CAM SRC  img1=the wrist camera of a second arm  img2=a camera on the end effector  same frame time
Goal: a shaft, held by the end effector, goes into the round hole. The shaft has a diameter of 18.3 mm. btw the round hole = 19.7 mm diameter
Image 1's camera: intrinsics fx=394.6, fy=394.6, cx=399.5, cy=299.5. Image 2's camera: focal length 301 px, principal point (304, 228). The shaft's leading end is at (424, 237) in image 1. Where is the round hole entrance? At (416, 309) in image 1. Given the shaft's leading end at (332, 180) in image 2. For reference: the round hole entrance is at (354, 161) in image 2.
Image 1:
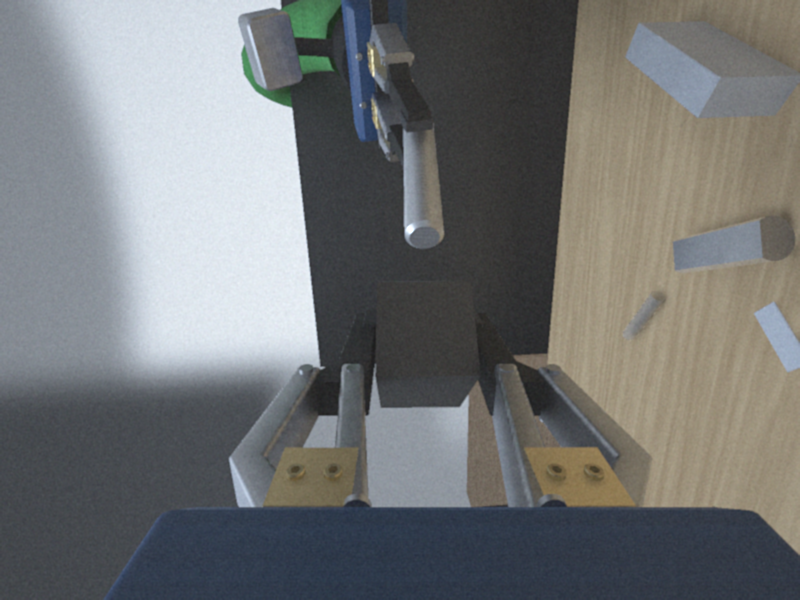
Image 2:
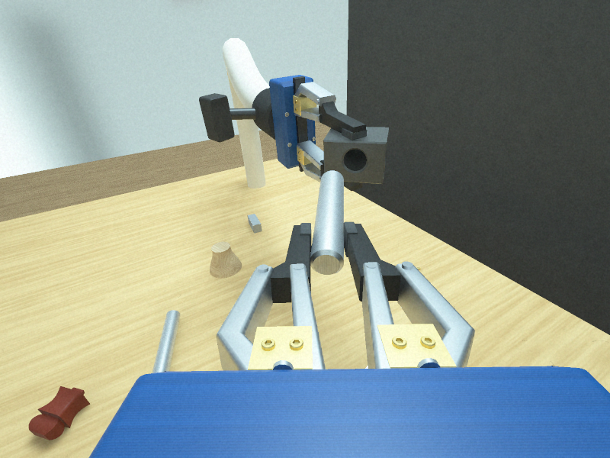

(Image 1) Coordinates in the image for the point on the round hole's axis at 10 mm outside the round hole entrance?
(415, 290)

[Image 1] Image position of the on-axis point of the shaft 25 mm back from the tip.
(422, 202)

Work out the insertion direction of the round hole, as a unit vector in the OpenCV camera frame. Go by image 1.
[0.01, 0.89, -0.46]

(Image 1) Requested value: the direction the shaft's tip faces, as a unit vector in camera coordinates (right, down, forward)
[0.00, 0.80, -0.60]

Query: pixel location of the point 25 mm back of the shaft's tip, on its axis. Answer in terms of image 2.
(331, 195)

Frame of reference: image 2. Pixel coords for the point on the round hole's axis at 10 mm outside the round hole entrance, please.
(353, 165)

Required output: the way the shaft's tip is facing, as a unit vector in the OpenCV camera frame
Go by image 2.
[0.10, -0.59, 0.80]

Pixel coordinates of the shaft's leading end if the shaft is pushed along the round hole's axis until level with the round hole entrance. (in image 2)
(339, 164)

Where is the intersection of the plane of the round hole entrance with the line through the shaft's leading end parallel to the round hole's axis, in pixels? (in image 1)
(427, 295)

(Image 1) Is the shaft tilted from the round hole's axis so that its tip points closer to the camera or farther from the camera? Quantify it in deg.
9.5° closer

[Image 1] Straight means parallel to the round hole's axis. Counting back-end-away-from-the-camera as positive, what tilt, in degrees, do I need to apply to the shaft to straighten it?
-9.5 degrees

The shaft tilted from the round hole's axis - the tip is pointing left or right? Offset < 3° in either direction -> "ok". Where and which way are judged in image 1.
ok

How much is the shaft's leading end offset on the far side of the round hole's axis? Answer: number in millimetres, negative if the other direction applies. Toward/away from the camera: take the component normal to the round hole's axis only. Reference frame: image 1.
-13.1

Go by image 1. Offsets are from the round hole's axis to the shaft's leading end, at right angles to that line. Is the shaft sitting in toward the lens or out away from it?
in

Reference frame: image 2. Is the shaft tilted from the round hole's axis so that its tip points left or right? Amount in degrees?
9.1° left

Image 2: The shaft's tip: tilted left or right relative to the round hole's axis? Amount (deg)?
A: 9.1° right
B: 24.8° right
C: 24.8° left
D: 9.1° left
D
